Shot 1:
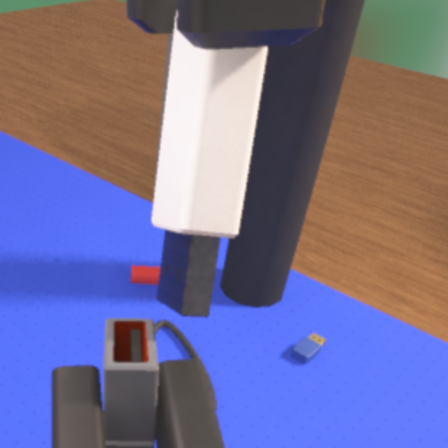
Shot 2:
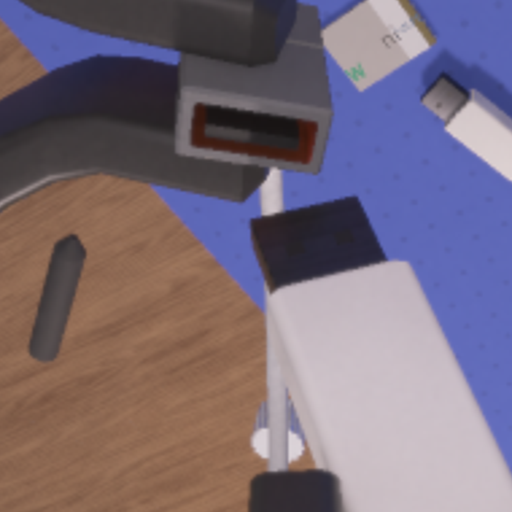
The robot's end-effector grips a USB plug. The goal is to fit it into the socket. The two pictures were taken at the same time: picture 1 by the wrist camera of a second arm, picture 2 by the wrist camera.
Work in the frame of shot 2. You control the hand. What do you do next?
Tilt the USB plug's back end 13° to the left and 9° nearer to the camera, pivoting on its leading end. Twist it 14° clockwise, as seen from its back end. Move the USB plug 4.5 mm to the left and 9.3 mm nearer to the camera. Then push it straight in.
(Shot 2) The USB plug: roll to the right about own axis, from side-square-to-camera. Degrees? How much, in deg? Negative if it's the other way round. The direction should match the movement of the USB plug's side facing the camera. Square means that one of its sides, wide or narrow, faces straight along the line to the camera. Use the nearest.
14
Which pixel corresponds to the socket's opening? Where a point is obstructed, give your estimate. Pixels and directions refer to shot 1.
(130, 340)
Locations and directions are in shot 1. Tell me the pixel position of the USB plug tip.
(180, 308)
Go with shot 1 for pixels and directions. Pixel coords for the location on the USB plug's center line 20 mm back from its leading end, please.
(199, 176)
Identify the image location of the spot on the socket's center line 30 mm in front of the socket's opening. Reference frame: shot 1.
(134, 127)
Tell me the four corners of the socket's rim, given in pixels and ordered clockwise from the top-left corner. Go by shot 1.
(113, 320), (145, 321), (149, 362), (112, 362)
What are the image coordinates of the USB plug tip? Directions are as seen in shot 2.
(304, 220)
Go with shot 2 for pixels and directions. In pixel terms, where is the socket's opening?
(254, 134)
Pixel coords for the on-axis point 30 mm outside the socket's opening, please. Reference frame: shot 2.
(263, 330)
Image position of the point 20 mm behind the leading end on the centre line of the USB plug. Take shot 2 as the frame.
(364, 361)
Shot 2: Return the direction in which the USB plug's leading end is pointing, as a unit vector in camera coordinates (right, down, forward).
[-0.34, -0.80, 0.49]
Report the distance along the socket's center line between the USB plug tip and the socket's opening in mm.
2.1 mm
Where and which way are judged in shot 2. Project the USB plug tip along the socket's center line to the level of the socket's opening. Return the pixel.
(303, 208)
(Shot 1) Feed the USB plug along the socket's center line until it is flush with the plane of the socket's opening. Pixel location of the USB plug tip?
(180, 320)
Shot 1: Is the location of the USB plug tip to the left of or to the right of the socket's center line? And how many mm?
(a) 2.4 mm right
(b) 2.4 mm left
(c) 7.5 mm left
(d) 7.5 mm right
d
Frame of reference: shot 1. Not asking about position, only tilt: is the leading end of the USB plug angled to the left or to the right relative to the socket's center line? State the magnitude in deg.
5° left
